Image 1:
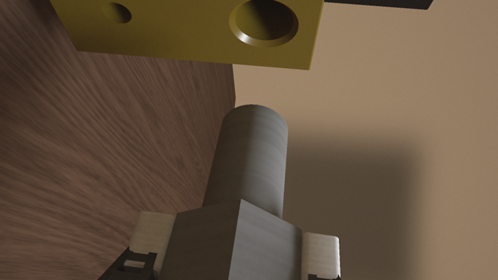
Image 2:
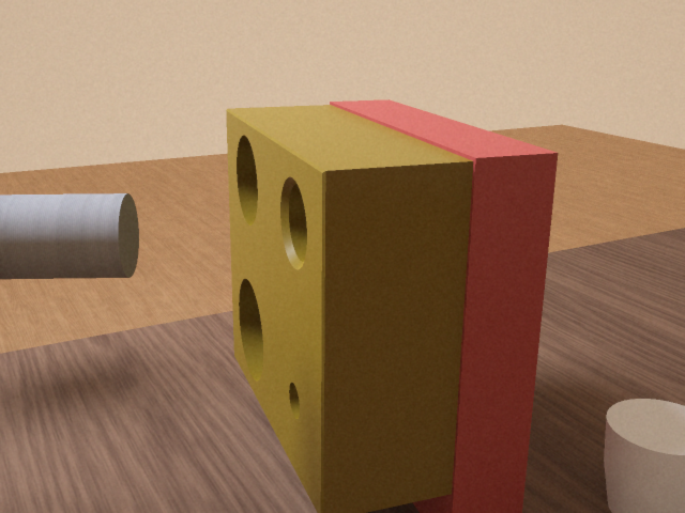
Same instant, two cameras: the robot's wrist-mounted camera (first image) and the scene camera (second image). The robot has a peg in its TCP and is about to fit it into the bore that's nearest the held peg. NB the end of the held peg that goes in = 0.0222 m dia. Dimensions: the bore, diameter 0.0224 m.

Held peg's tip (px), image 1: (254, 130)
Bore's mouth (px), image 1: (263, 24)
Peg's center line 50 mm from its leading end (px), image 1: (233, 265)
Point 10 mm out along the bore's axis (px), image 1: (261, 45)
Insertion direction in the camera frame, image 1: [0.10, -0.88, 0.46]
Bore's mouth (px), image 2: (293, 223)
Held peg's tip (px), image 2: (129, 235)
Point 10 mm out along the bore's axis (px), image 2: (258, 226)
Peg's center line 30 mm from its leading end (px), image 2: (14, 236)
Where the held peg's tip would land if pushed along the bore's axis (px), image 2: (294, 221)
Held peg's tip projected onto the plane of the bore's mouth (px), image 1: (265, 26)
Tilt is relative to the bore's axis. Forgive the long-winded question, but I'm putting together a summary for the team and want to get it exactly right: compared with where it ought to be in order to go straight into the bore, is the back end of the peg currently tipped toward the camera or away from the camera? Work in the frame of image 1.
Toward
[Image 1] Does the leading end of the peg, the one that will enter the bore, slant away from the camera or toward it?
away
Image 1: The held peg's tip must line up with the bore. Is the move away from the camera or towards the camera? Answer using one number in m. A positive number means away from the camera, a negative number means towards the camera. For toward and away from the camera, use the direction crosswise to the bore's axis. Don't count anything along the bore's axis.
-0.0009
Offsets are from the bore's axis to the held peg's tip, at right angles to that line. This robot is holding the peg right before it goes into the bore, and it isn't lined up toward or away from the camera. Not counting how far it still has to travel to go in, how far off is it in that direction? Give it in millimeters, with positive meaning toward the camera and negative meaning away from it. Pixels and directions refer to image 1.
-0.9 mm
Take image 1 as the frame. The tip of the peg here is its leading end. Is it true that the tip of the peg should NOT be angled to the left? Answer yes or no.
no
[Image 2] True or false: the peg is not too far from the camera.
True
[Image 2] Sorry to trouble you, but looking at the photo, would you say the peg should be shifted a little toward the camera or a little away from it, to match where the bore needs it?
away
